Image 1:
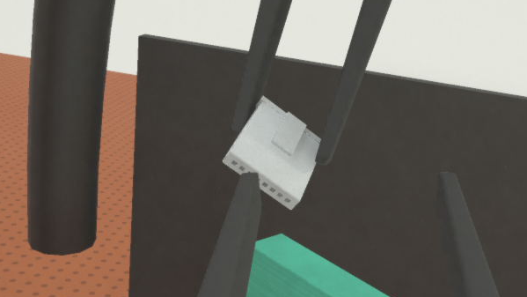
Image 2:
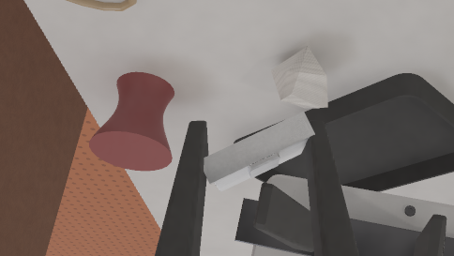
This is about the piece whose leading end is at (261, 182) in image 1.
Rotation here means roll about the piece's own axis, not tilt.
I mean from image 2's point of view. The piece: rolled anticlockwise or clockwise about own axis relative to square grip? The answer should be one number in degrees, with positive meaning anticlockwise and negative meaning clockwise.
25
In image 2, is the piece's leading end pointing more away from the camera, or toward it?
Away
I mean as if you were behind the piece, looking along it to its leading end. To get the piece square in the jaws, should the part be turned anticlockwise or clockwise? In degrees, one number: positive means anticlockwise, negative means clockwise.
-25
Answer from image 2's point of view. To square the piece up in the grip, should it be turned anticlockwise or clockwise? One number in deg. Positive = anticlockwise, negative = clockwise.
-25
